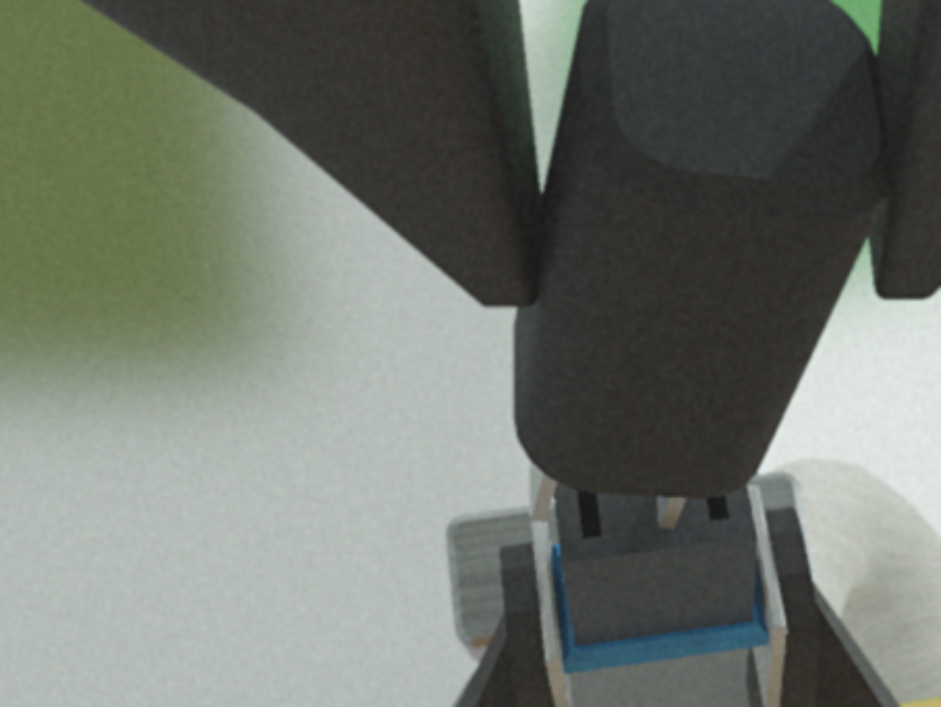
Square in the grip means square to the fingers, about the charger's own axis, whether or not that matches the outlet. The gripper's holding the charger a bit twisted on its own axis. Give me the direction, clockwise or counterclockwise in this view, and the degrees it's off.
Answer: Counterclockwise, 3°
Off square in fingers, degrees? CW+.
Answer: -3°
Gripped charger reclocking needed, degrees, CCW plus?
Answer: -3°
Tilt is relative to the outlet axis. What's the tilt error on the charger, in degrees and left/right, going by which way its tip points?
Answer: 13° left
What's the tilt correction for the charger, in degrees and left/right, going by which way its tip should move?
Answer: 13° right
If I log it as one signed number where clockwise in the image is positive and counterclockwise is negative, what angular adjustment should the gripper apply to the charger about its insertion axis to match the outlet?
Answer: -5°
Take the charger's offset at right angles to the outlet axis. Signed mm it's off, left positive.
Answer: 5.0 mm
